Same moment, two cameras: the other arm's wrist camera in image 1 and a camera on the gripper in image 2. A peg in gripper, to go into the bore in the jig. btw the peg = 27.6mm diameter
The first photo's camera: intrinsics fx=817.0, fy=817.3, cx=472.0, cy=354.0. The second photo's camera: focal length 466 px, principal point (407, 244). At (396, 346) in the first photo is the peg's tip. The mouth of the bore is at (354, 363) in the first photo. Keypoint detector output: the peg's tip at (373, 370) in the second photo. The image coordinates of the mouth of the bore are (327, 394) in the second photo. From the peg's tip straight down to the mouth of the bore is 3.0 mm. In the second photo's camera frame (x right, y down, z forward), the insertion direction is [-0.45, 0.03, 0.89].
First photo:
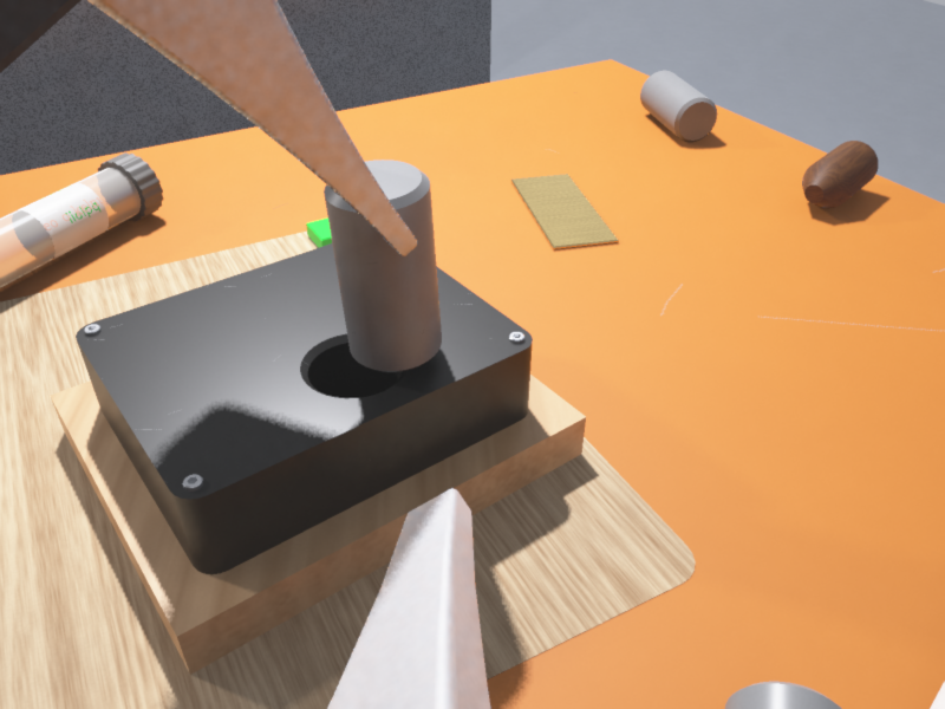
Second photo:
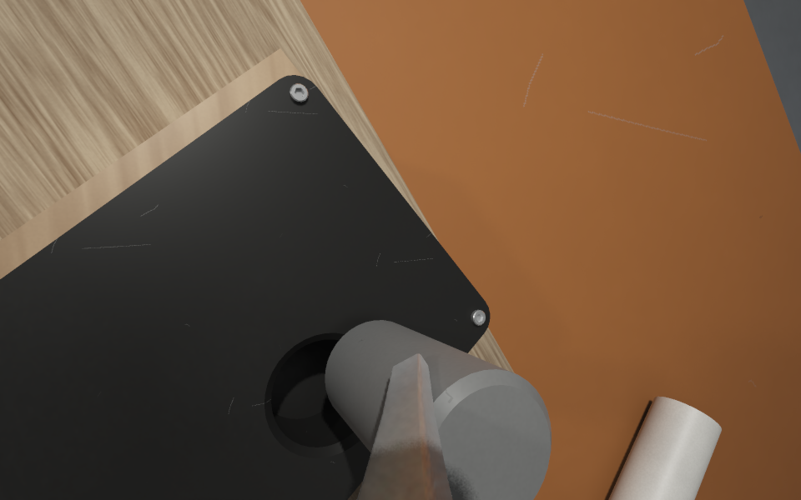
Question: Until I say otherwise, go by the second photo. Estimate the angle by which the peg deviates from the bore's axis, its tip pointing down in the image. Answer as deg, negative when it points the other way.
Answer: -2
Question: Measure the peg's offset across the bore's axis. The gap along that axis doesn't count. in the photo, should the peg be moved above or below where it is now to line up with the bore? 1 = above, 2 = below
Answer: 2
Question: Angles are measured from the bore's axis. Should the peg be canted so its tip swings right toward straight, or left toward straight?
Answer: Left
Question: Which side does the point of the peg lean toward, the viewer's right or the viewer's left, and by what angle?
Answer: The viewer's right, 2°
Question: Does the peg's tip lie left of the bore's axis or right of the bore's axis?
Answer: right
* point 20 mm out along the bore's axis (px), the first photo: (349, 307)
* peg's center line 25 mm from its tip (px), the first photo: (388, 276)
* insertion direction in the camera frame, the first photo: [0.00, 0.80, 0.60]
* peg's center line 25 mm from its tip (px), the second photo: (413, 400)
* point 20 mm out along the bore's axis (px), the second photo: (354, 418)
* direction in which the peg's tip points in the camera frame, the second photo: [-0.41, -0.01, 0.91]
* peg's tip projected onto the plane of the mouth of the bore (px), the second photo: (369, 368)
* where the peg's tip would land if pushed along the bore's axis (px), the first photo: (396, 354)
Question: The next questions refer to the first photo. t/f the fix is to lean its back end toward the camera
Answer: false
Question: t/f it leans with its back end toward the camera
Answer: true
